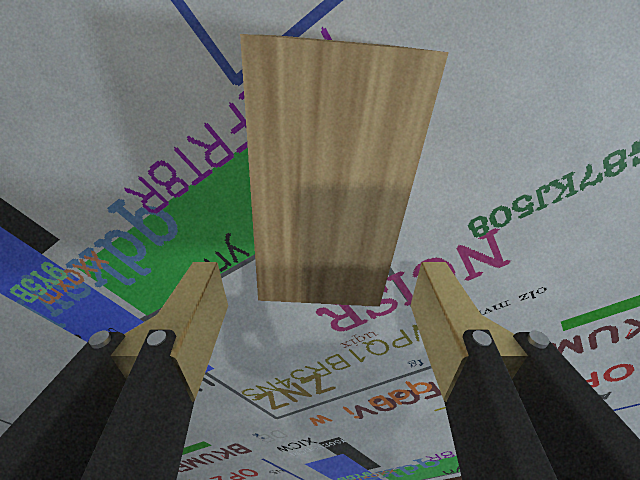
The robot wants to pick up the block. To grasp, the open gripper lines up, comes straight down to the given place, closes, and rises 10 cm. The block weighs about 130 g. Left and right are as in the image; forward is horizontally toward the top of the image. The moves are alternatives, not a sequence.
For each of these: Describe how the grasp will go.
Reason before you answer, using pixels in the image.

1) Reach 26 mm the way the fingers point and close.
Open fingertips: (238, 246) and (400, 246)
Their height above the table: 23 mm
Way in: clear.
The fingers overlap it by 33 mm from their tips.
Width at the pads: 46 mm
Once gripped, the pads press on it head-on.
Weight: about 130 g
Center of mass: (327, 172), 37 mm horizontally from the middle of where it's gripped
The pads can hold that.
Answer: It's held firmly, and lifts cleanly.

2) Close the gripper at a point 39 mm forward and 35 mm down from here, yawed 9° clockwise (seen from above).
Open fingertips: (227, 142) and (407, 169)
Their height above the table: 14 mm
Way in: clear.
The fingers overlap it by 42 mm from their tips.
Width at the pads: 47 mm
Once gripped, the pads press on it head-on.
Weight: about 130 g
Center of mass: (327, 172), 1 mm horizontally from the middle of where it's gripped
The pads can hold that.
Answer: It's held firmly, and lifts cleanly.
